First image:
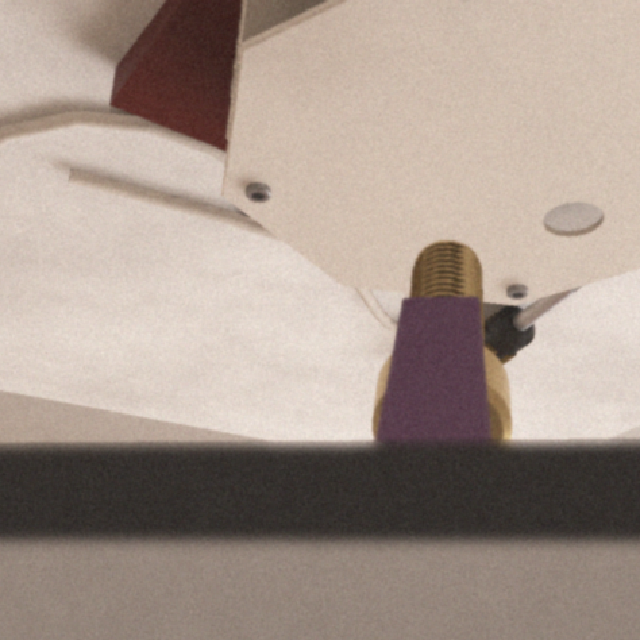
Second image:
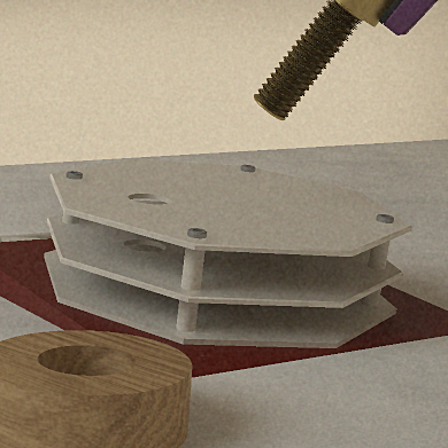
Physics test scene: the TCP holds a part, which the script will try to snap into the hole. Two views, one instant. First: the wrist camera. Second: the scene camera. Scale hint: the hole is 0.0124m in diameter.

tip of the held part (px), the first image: (447,269)
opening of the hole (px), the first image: (573,219)
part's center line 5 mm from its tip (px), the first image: (446,284)
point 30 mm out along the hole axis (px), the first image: (587,352)
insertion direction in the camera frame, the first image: [-0.01, -0.88, 0.48]
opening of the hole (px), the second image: (149,198)
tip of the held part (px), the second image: (268,108)
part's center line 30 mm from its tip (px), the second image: (335,23)
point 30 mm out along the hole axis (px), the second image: (160,92)
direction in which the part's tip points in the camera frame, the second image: [-0.57, 0.72, 0.39]
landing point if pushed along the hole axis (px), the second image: (256,196)
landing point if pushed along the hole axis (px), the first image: (443,146)
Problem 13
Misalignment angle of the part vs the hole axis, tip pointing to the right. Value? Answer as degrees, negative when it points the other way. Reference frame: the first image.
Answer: 0
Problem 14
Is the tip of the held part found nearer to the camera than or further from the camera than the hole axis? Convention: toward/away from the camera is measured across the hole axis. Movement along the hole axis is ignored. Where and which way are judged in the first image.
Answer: nearer
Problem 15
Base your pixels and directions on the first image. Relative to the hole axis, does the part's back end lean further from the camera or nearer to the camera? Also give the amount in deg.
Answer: nearer, 31 deg
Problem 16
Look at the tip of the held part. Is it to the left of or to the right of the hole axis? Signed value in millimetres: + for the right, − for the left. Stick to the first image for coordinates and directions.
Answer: -23.6
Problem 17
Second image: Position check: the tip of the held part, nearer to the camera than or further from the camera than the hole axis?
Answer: further
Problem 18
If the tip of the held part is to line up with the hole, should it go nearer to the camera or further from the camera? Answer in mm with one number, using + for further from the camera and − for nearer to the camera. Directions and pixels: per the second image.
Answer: -19.0
